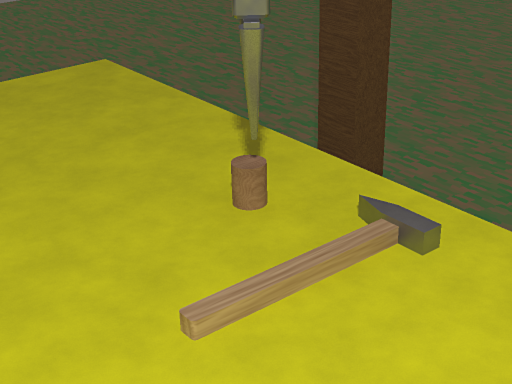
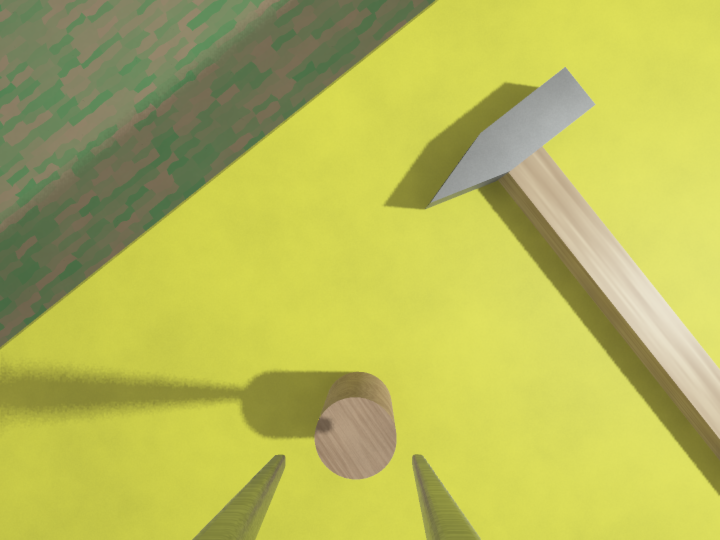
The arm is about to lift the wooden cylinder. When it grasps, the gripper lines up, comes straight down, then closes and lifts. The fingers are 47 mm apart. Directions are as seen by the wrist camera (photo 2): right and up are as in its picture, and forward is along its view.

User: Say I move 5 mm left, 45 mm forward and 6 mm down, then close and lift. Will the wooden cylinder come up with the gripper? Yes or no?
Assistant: No
